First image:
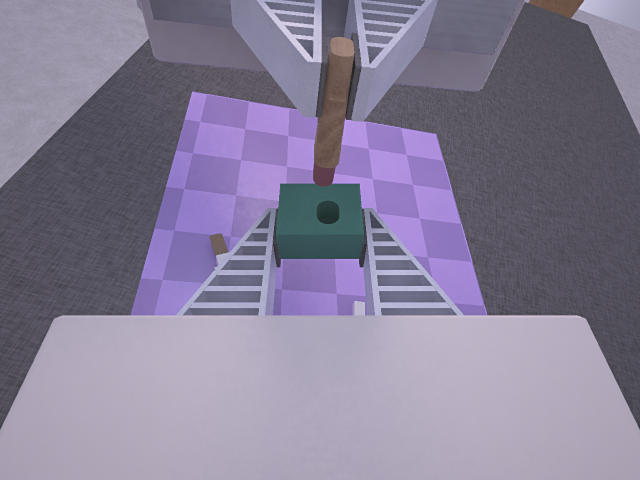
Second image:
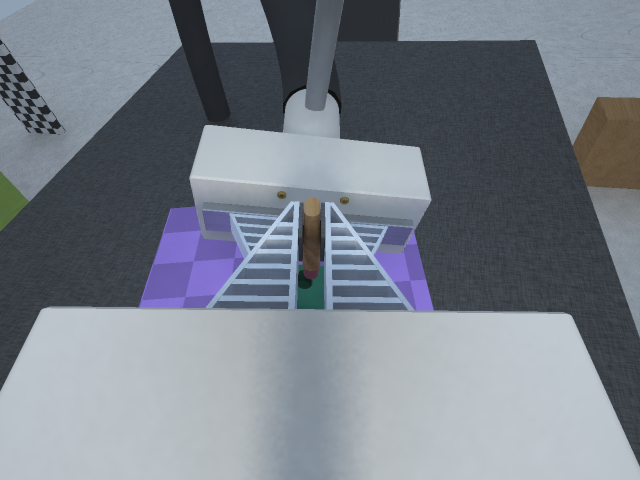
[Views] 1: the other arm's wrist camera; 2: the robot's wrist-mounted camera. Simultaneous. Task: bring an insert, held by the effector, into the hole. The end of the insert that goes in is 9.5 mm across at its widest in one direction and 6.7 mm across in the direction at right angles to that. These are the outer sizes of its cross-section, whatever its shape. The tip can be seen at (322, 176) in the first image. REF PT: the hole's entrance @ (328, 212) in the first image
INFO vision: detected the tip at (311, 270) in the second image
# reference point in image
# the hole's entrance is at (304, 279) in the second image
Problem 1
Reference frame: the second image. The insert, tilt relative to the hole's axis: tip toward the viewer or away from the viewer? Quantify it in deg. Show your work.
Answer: Tip at (311, 270)
30 mm back along its center line: (311, 228)
If it were straight, that would be at (319, 228)
The difference has a component of 1.1 px toward the viewer
At about 1.97 px/mm, that's 1.1 / 1.97 = 0.6 mm
Its rear end leans asin(0.6 / 30) = 1° that way, so its tip points away from the viewer
=> 1 degree away
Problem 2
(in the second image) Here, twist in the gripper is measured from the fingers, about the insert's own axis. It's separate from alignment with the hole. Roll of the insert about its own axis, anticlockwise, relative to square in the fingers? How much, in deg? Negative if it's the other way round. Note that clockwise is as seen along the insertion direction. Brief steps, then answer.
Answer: Across its tip, its midline runs from (304, 270) to (318, 270)
Square in the fingers, that would run from (304, 270) to (318, 270)
So it's rolled about 0°
=> 0
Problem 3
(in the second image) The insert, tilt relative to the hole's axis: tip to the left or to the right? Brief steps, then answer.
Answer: Tip at (311, 270)
30 mm back along its center line: (311, 228)
If it were straight, that would be at (319, 228)
The difference has a component of 7.7 px to the left
At about 2.58 px/mm, that's 7.7 / 2.58 = 3.0 mm
Its rear end leans asin(3.0 / 30) = 6° that way, so its tip points to the right
=> right
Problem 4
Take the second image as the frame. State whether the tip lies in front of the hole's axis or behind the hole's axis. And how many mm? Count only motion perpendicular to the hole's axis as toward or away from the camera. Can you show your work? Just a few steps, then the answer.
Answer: The second image: tip at (311, 270), hole at (304, 279)
The first image: tip at (322, 176), hole at (328, 212)
Let g be the gap along the axis, d the offset away from the second image's camera, and s the offset to the right in the second image
s ≈ 2.3 mm
In the second image it looks 4.3 mm out along the axis: 0.53 g + 0.85 d - 0.01 s = 4.3
In the first image it looks 11.5 mm out along the axis: 0.65 g - 0.76 d + 0.08 s = 11.5
Solving: g = 13.5 mm, d = -3.3 mm
=> 3.3 mm in front
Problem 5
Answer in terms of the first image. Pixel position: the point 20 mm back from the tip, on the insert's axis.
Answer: (330, 125)
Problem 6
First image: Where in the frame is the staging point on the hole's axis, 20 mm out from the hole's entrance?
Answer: (329, 169)
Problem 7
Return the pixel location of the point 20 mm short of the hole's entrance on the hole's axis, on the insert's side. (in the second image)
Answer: (308, 255)
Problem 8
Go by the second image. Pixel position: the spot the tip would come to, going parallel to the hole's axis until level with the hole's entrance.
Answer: (308, 286)
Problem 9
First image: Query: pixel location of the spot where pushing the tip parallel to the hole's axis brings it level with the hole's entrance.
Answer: (322, 204)
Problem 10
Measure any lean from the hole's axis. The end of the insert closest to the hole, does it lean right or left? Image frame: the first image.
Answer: It leans left.
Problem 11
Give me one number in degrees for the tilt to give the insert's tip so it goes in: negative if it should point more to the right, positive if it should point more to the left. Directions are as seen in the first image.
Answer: -6°
